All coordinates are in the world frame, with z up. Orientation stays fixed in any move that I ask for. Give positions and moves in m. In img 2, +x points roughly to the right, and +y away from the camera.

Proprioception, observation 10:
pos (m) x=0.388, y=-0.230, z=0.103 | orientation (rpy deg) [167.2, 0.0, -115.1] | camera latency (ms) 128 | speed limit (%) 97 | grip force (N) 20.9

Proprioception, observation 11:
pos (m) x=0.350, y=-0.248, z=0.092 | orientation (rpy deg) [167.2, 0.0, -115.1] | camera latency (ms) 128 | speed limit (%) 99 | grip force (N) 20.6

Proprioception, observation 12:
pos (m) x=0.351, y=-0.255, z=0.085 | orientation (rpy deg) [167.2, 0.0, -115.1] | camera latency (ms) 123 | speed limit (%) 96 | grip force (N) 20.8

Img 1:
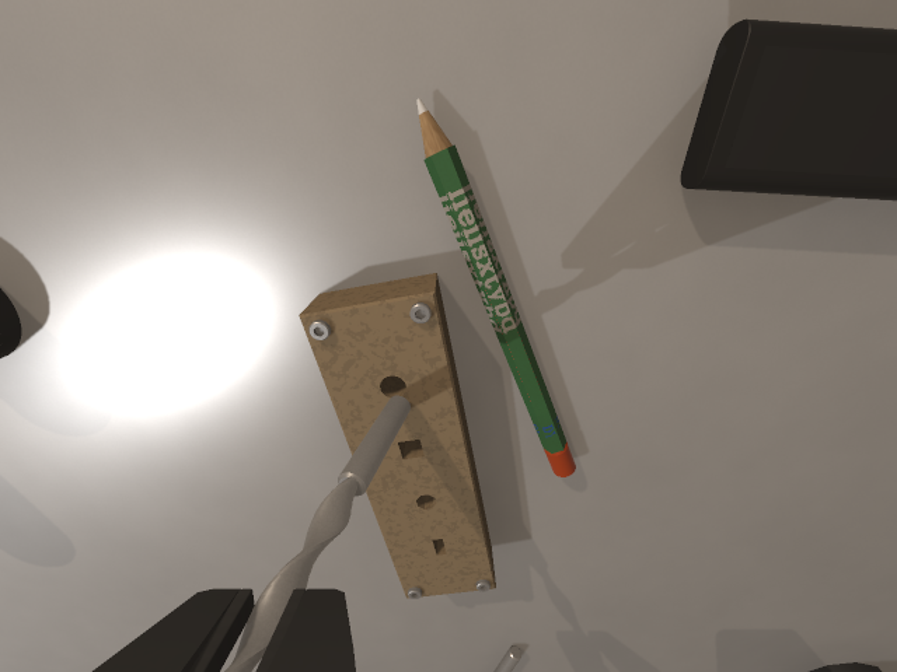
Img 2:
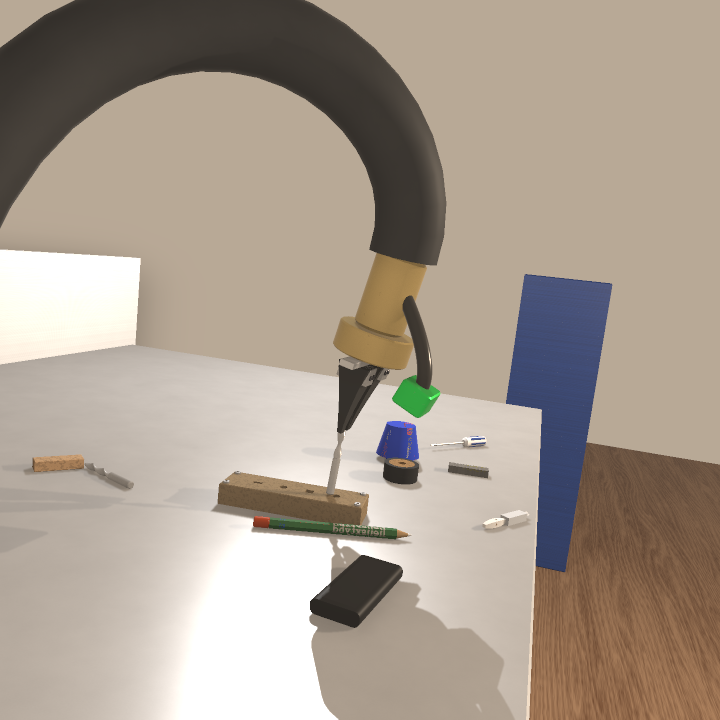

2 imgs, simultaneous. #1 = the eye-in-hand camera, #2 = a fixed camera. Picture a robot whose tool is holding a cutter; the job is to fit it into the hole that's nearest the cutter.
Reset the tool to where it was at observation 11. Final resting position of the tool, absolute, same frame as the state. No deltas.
x=0.350, y=-0.248, z=0.092
